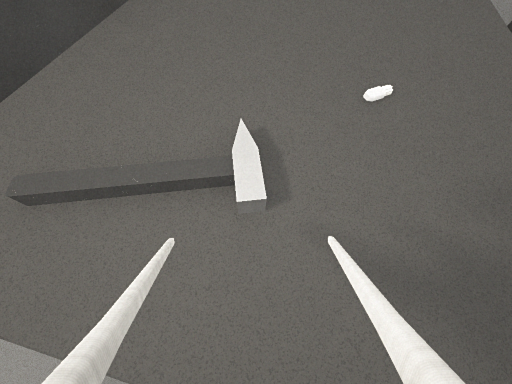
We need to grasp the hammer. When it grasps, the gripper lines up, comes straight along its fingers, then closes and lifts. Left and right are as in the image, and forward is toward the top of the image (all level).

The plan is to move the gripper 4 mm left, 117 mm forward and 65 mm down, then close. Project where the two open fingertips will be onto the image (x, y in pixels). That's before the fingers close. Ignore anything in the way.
(210, 150) and (288, 149)

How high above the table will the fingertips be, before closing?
20 mm

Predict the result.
It's held firmly, and lifts cleanly.
